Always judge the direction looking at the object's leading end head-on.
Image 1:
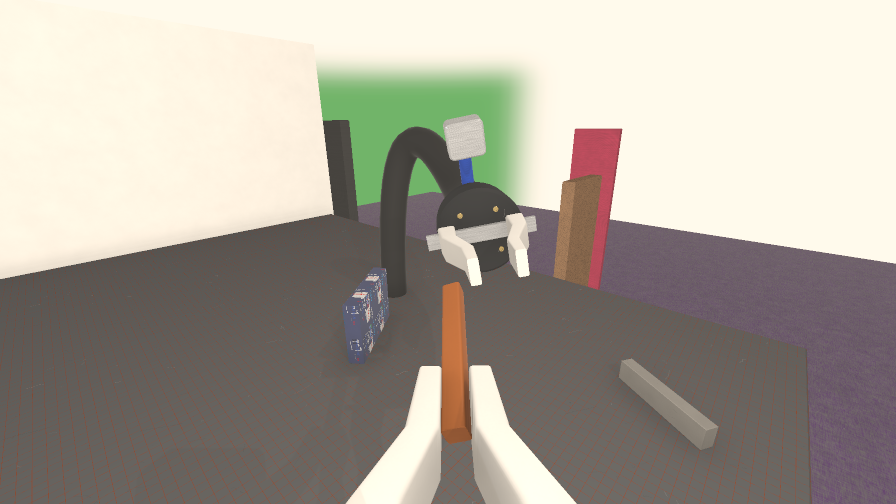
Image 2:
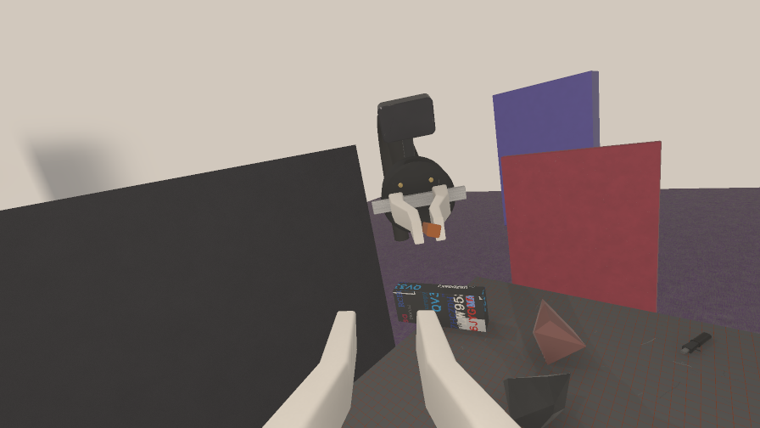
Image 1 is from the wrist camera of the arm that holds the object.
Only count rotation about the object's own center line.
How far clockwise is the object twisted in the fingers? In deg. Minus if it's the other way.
+19
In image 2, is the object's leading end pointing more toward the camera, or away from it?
toward
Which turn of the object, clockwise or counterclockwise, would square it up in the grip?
counterclockwise
